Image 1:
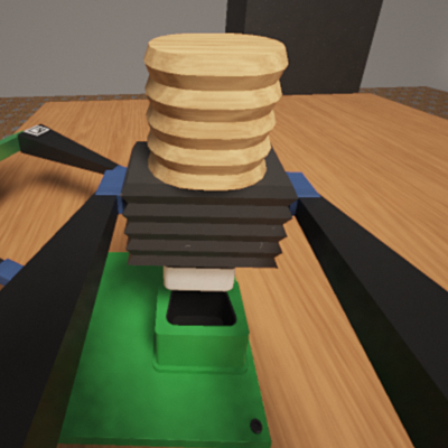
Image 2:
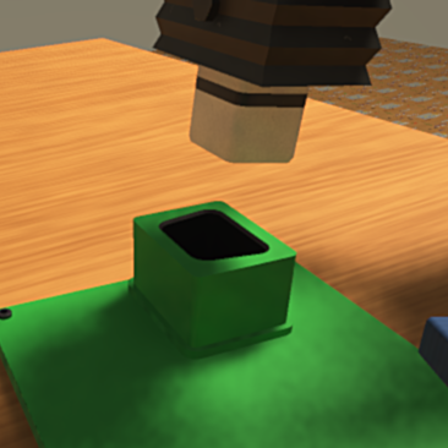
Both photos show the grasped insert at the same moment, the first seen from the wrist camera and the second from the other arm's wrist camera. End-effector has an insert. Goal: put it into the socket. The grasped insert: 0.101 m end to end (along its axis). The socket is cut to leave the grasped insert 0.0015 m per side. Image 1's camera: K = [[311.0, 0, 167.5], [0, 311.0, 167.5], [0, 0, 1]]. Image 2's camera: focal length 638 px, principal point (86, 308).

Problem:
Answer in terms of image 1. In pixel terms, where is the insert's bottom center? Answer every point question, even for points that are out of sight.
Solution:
(197, 272)

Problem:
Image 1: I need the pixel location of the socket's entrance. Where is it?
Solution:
(200, 304)

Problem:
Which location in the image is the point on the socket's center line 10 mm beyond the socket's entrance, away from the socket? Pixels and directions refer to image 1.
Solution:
(201, 290)

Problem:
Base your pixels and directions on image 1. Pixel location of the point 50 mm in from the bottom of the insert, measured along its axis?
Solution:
(204, 185)

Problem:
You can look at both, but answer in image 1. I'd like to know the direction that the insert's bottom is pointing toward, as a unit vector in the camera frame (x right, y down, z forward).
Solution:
[0.00, 0.84, 0.54]

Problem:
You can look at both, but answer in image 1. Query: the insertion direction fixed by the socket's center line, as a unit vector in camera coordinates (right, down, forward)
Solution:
[0.01, 0.89, 0.45]

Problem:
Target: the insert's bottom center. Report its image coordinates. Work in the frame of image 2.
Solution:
(235, 149)

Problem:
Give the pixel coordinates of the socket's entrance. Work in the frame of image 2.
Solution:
(209, 234)

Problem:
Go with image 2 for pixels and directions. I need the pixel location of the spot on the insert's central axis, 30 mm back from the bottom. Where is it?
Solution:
(255, 37)

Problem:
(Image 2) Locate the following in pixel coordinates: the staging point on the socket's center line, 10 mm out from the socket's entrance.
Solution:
(211, 204)

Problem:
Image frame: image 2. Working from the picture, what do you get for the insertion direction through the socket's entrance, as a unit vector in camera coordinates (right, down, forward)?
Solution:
[0.04, 0.84, 0.54]

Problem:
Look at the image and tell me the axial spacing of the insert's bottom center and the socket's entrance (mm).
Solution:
27.3 mm

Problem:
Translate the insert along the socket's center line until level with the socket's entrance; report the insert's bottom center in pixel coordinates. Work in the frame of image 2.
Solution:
(228, 235)

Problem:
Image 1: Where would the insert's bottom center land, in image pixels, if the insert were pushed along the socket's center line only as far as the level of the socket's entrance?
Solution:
(195, 312)

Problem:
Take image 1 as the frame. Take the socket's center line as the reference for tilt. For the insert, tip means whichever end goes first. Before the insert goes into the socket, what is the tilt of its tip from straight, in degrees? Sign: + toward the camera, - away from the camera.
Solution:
-6°

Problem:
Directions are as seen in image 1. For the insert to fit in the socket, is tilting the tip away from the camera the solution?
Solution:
No

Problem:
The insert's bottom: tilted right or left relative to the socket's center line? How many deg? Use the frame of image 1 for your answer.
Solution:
Left, 1°

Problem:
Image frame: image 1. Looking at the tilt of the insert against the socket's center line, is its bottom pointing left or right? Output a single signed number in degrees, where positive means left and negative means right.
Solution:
1

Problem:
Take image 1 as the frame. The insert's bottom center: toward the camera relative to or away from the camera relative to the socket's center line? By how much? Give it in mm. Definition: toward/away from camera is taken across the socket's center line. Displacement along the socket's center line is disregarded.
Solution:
Toward, 5.3 mm
